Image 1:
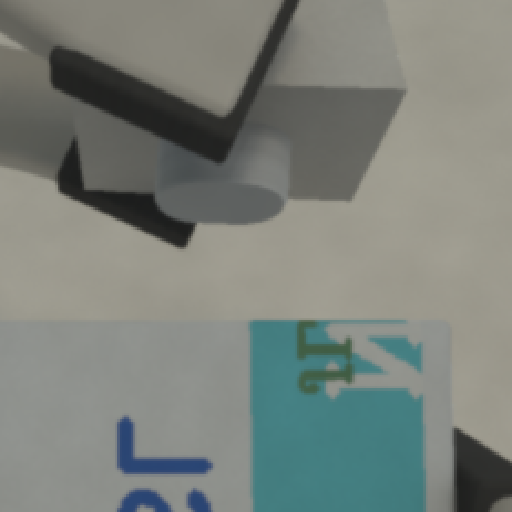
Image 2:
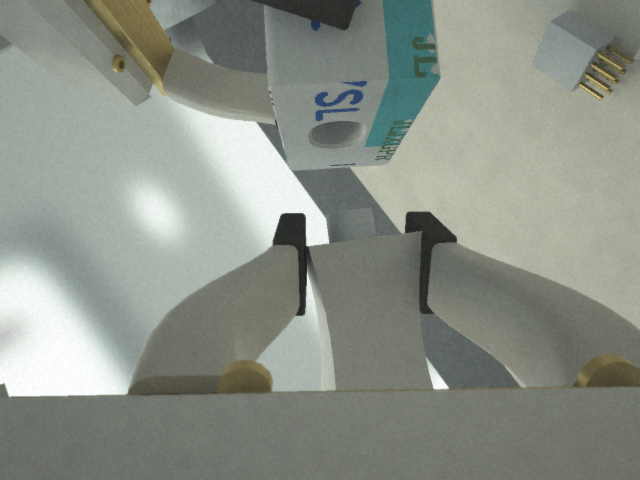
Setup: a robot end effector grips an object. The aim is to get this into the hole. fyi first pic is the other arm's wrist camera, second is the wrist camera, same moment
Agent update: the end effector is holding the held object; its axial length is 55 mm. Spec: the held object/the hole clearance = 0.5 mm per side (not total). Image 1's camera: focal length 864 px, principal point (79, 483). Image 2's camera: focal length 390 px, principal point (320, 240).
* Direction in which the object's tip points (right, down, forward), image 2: [-0.13, -0.99, 0.01]
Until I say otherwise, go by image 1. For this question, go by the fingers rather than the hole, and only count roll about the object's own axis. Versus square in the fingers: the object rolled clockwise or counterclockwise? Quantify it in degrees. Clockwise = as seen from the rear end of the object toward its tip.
Clockwise, 6 degrees
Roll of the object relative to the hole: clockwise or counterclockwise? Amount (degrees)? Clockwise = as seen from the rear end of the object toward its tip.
Clockwise, 5 degrees
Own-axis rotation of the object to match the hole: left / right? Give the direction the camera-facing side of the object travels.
Right
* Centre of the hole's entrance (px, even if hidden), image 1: (157, 349)
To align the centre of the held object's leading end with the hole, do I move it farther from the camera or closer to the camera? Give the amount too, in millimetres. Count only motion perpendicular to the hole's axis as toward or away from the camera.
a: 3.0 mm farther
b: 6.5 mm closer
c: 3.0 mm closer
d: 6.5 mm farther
c
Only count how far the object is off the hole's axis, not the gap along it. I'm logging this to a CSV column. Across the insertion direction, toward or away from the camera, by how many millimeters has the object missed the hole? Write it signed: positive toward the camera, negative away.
-3.0
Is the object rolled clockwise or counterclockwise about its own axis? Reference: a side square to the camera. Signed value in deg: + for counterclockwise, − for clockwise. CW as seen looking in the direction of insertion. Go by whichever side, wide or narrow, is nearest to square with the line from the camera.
3
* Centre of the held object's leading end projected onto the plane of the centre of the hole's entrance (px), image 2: (343, 146)
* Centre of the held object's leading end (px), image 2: (347, 212)
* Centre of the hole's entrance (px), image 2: (337, 136)
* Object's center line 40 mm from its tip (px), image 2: (368, 363)
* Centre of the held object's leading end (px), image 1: (220, 204)
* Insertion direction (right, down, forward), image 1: [0.00, 1.00, -0.06]
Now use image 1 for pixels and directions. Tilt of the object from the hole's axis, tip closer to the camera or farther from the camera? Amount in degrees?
Closer, 5 degrees
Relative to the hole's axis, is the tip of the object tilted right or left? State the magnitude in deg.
Left, 4 degrees
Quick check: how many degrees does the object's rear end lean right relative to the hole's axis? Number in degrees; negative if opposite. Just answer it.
4
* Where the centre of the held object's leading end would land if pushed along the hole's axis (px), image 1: (221, 352)
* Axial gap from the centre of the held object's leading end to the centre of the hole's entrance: 18.0 mm
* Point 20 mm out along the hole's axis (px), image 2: (342, 215)
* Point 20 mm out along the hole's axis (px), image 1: (156, 181)
